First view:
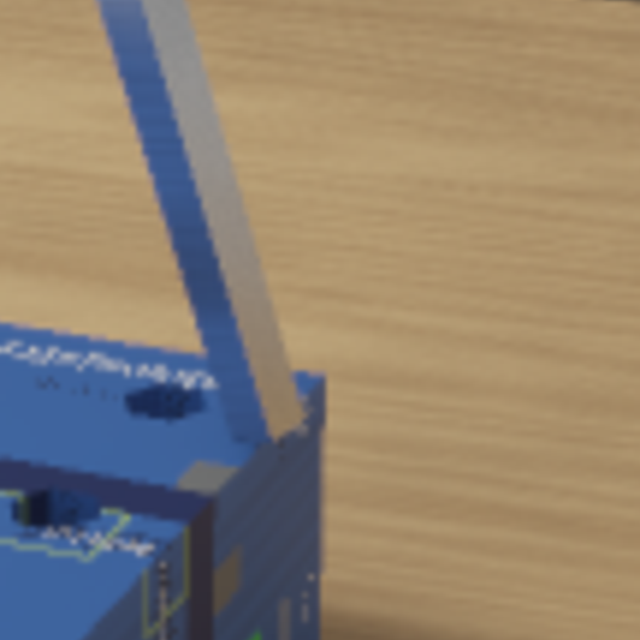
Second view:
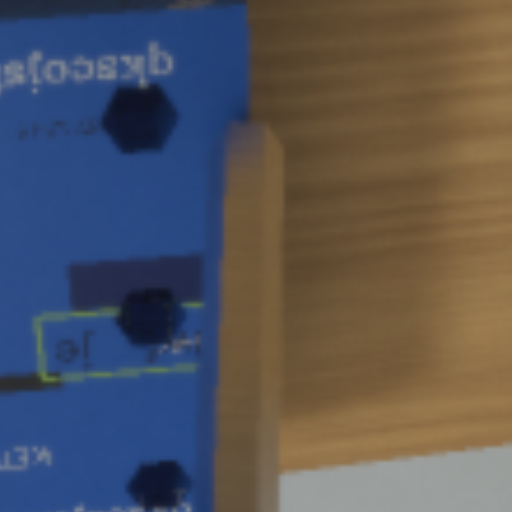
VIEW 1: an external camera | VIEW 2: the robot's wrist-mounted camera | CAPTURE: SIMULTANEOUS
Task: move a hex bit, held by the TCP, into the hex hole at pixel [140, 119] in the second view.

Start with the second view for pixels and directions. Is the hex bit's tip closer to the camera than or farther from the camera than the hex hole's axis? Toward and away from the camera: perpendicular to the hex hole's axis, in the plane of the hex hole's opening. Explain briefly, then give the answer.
The second view: tip at (246, 144), hex hole at (140, 119)
The first view: tip at (265, 420), hex hole at (166, 402)
Let g be the gap along the axis, d the offset away from the second view's camera, and s the offset to the right in the second view
s ≈ 11.3 mm
In the second view it looks 5.0 mm out along the axis: 0.44 g + 0.9 d - 0.06 s = 5.0
In the first view it looks -1.9 mm out along the axis: 0.91 g - 0.4 d - 0.09 s = -1.9
Solving: g = 1.5 mm, d = 5.6 mm
So: Farther
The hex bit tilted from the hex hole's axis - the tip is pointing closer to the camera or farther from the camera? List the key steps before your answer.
If it were straight, the hex bit would be seen about 27° from end-on
It's seen about 43° from end-on
Its rear end leans 43 - 27 = 16° farther from the camera, so its tip points closer to the camera
So: Closer
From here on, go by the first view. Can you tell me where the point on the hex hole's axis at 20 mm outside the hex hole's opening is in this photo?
(165, 217)
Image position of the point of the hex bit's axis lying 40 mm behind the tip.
(164, 81)
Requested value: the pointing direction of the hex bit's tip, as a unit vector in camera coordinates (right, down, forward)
[0.19, 0.78, 0.59]
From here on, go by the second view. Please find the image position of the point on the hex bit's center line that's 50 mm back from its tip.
(236, 491)
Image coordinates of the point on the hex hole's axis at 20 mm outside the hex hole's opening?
(155, 202)
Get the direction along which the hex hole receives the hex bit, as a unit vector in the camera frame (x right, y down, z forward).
[-0.13, -0.65, 0.75]
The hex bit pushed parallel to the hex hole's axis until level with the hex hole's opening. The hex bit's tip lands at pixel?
(244, 138)
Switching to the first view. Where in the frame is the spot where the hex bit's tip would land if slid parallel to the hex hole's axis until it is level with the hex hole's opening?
(265, 433)
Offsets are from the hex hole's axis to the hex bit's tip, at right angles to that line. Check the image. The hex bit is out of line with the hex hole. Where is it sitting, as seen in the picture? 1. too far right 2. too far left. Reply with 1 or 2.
1
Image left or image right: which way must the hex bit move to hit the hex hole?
Image left
